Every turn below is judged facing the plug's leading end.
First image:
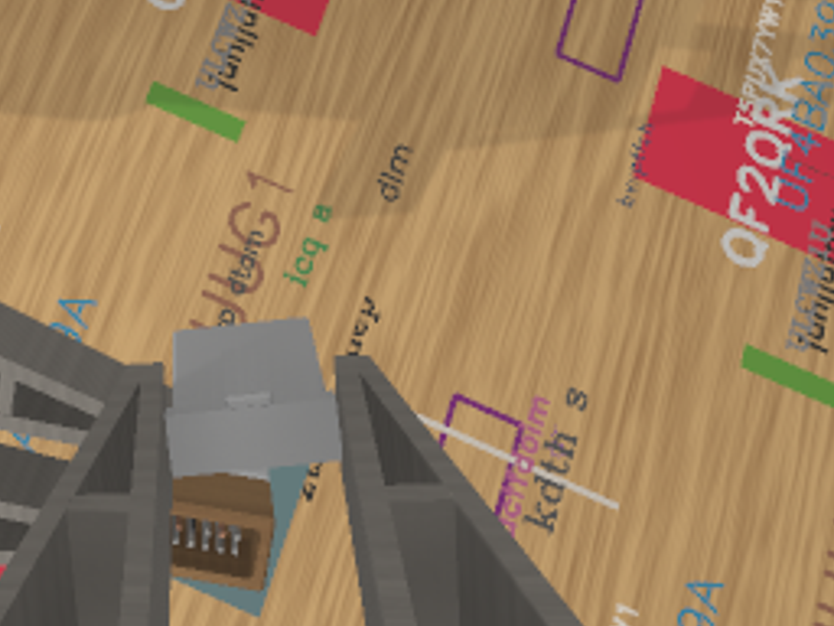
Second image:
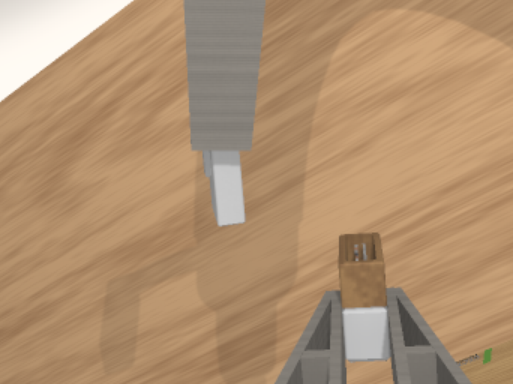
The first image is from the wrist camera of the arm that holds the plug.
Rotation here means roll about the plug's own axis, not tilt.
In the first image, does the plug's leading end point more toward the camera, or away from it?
away

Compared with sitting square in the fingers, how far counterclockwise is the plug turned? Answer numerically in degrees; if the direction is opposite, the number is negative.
-3

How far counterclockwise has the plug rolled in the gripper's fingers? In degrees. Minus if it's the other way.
-3
